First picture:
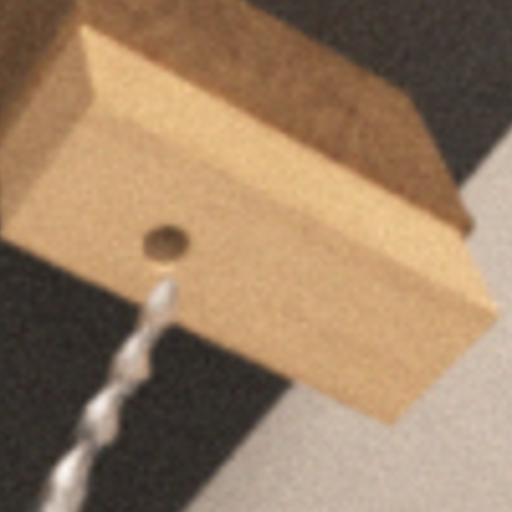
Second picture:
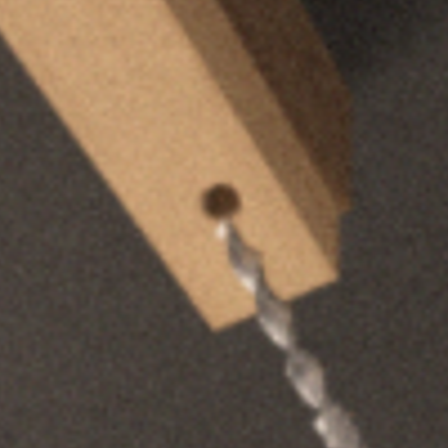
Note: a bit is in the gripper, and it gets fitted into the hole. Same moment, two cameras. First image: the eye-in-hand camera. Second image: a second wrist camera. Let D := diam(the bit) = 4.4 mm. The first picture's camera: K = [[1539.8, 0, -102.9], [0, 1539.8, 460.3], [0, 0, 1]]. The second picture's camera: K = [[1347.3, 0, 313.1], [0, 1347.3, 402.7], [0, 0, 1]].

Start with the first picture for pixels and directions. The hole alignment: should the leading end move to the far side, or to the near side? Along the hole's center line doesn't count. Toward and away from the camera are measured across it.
Near side
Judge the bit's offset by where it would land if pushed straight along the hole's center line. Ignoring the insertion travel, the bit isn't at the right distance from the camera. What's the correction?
Bring it closer to the camera.
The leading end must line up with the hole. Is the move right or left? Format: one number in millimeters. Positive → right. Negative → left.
+0.7
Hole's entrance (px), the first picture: (166, 247)
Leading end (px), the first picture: (170, 292)
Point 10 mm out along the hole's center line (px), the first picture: (175, 291)
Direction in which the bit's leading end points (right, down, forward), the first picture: [0.42, -0.65, 0.63]
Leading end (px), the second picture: (226, 223)
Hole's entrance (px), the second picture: (222, 203)
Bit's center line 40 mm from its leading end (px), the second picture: (336, 424)
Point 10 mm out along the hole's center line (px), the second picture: (217, 240)
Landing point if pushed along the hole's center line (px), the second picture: (229, 195)
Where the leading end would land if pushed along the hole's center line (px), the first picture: (163, 259)
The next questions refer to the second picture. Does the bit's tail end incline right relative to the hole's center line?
Yes
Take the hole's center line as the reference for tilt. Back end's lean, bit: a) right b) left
a
